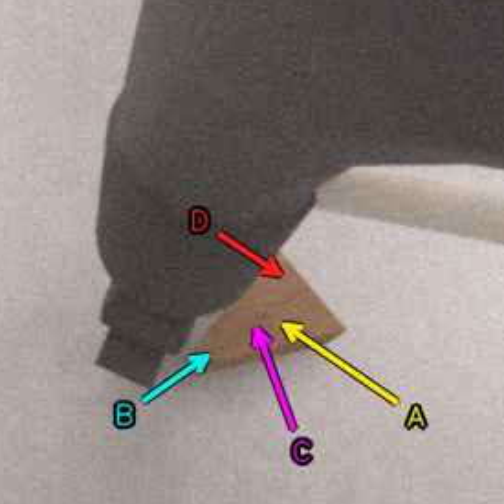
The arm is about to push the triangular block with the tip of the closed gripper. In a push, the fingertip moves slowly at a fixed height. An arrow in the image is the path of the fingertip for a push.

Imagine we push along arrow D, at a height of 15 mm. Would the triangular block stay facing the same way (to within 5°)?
No.
